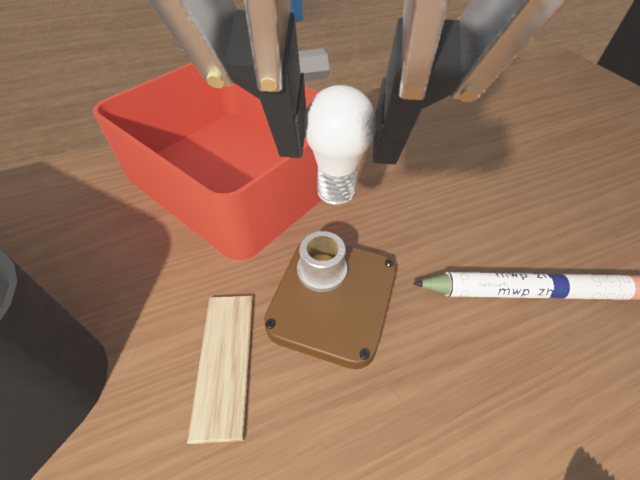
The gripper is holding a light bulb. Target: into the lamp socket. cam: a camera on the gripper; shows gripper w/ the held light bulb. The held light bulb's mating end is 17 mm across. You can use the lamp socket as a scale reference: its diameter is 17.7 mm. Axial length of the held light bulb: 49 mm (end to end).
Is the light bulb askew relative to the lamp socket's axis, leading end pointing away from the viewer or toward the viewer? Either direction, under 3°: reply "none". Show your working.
Leading end at (335, 192)
30 mm back along its center line: (339, 136)
If it were straight, that would be at (339, 136)
The difference has a component of 0.0 px away from the viewer
At about 1.5 px/mm, that's 0.0 / 1.5 = 0.0 mm
Its top leans asin(0.0 / 30) = 0° that way
Final answer: none
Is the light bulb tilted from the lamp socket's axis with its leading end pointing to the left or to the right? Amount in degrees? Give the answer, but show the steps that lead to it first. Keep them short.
Leading end at (335, 192)
30 mm back along its center line: (339, 136)
If it were straight, that would be at (339, 136)
The difference has a component of 0.0 px to the right
At about 2.55 px/mm, that's 0.0 / 2.55 = 0.0 mm
Its top leans asin(0.0 / 30) = 0° that way
Final answer: 0°
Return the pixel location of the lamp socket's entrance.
(322, 248)
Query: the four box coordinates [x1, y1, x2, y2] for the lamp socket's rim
[306, 235, 338, 261]
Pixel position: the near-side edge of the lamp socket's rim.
(321, 261)
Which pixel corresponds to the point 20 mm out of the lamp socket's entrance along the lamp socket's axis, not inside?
(323, 223)
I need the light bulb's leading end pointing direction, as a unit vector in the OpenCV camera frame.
[-0.01, 0.64, 0.77]
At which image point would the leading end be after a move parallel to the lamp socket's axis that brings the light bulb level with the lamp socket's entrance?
(332, 250)
